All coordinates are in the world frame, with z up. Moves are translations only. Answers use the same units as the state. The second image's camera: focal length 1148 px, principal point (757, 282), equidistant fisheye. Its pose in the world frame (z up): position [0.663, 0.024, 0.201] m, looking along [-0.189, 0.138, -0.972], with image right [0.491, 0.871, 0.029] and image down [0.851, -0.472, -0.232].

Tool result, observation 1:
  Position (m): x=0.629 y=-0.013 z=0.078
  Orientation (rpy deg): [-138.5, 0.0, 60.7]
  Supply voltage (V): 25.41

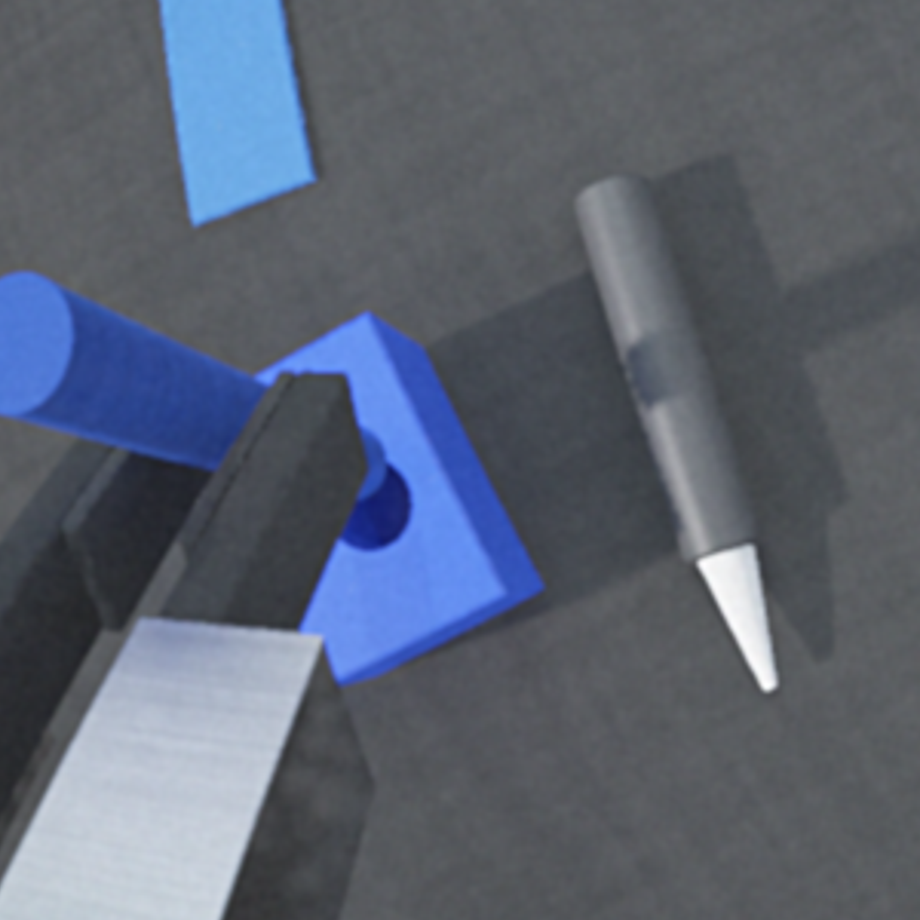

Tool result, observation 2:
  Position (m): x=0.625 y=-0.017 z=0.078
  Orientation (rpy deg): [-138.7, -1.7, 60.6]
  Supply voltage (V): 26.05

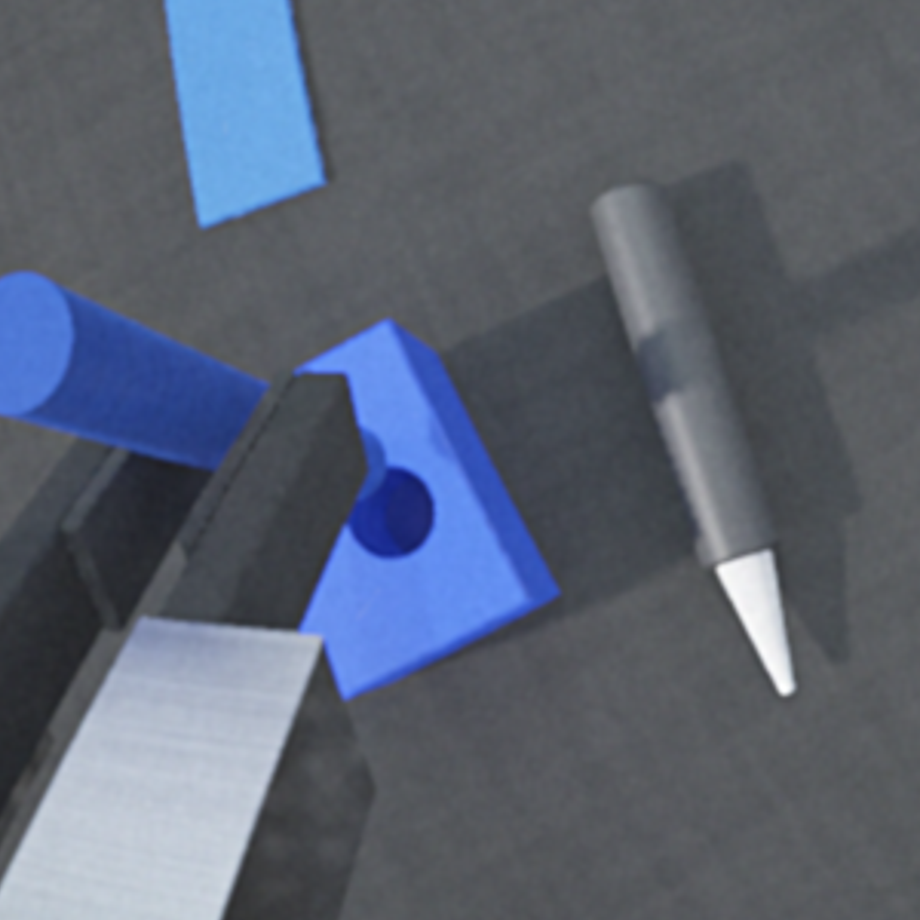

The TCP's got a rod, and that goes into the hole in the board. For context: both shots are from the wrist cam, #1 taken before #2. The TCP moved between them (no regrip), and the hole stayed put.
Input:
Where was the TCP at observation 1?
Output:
x=0.629 y=-0.013 z=0.078
